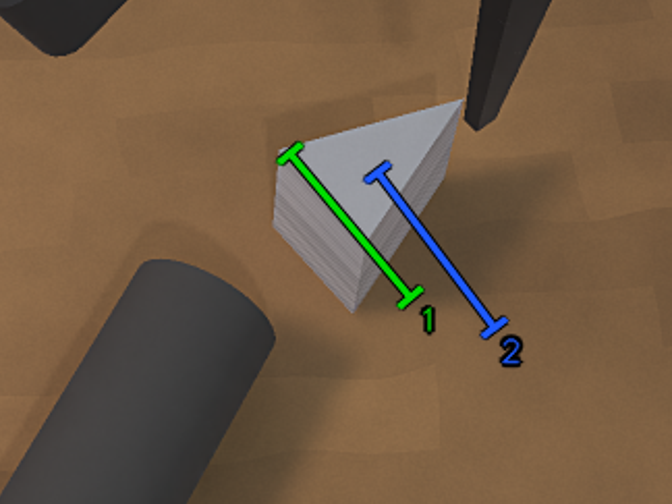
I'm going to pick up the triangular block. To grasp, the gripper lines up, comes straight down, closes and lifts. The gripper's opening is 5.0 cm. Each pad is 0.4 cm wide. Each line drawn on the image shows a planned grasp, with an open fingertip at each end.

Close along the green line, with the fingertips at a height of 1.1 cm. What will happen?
It's held firmly, and lifts cleanly.
